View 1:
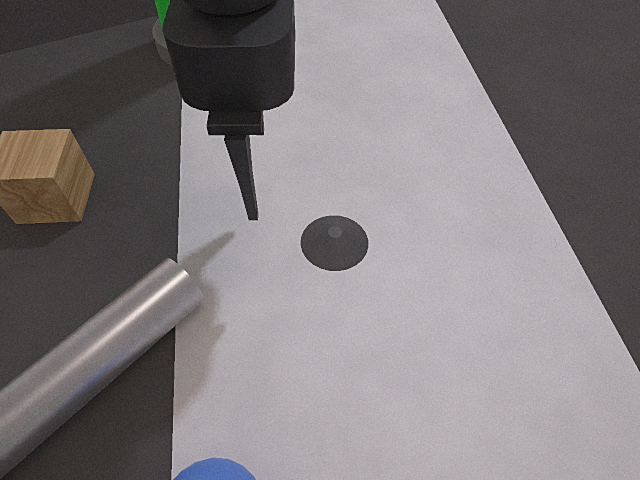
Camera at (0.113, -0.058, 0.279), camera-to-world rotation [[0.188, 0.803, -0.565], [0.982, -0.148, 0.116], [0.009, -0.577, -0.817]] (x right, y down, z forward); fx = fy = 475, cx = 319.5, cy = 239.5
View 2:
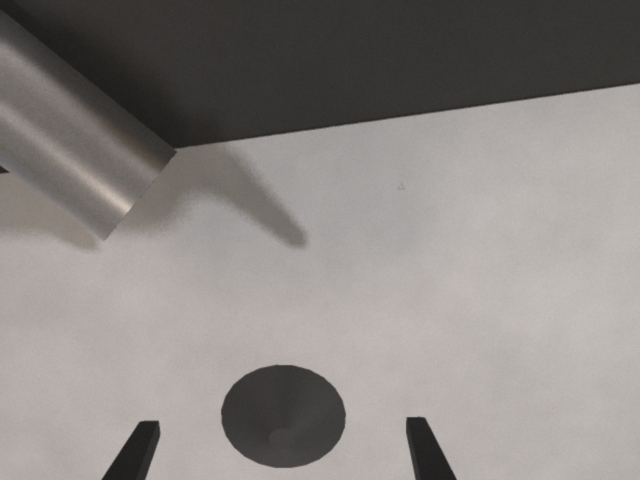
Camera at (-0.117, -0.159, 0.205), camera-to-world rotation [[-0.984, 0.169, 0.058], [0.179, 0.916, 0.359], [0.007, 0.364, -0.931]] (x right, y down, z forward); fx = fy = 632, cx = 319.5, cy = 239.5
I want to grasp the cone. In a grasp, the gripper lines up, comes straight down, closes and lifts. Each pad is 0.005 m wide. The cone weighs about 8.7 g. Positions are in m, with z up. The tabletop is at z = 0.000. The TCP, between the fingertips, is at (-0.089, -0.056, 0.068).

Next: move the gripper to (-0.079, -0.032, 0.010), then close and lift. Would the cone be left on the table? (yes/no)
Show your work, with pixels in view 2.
Open fingertips: (187, 382) and (366, 379)
Their height above the table: 0.010 m
Way in: clear.
Between the pads: nothing. They close 0.008 m short of it.
Answer: yes

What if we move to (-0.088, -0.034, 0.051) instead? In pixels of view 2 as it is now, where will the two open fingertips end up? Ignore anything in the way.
(188, 450) and (404, 447)
